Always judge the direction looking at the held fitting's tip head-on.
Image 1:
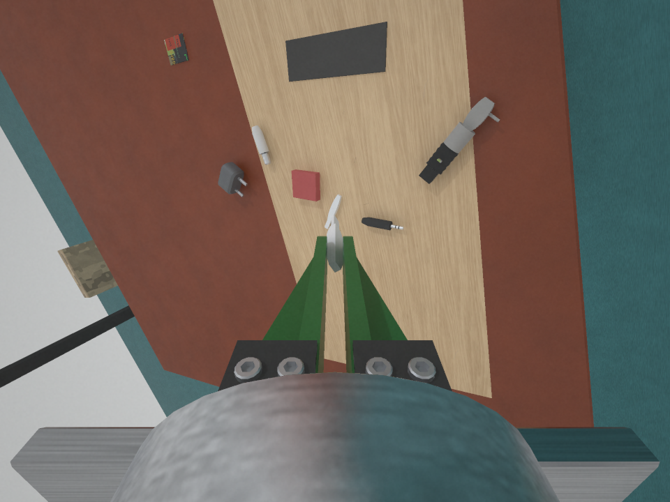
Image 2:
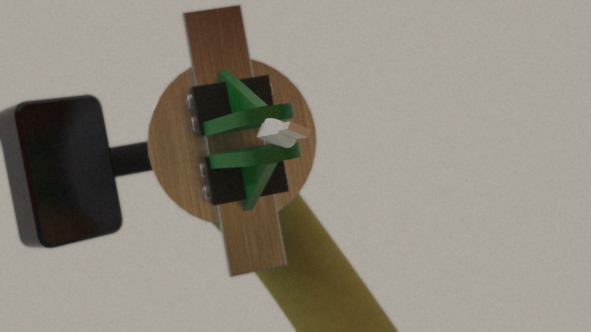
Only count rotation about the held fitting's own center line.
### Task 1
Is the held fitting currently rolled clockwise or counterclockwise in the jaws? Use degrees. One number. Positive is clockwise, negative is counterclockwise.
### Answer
32
